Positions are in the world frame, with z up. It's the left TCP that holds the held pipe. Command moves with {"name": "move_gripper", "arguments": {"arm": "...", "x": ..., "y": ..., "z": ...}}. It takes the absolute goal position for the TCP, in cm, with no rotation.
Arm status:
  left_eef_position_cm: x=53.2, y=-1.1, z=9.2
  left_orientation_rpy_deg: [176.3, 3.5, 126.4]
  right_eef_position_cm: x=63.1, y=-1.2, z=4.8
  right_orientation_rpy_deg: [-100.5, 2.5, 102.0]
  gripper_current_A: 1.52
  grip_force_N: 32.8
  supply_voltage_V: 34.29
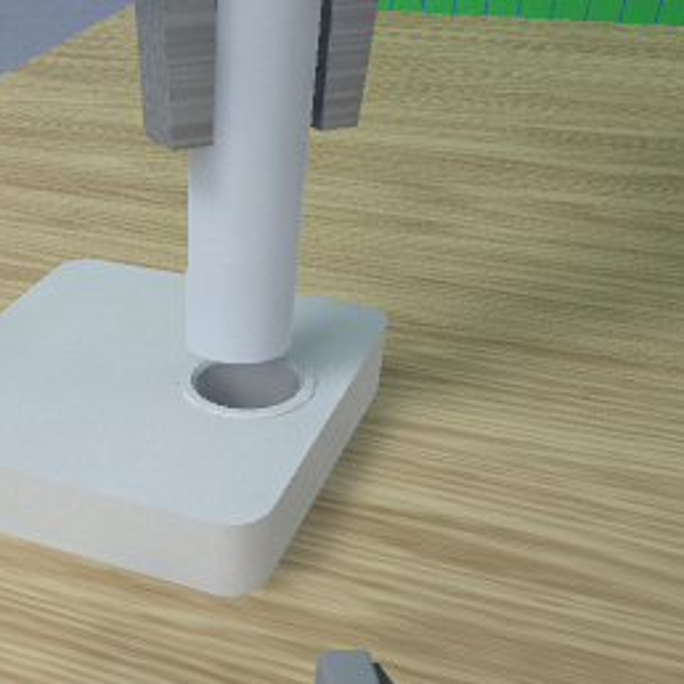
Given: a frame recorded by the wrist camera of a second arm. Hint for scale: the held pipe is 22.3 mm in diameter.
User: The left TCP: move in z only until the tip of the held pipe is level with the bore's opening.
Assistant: {"name": "move_gripper", "arguments": {"arm": "left", "x": 53.2, "y": -1.1, "z": 8.5}}
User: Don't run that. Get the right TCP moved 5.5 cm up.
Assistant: {"name": "move_gripper", "arguments": {"arm": "right", "x": 63.1, "y": -1.2, "z": 10.3}}
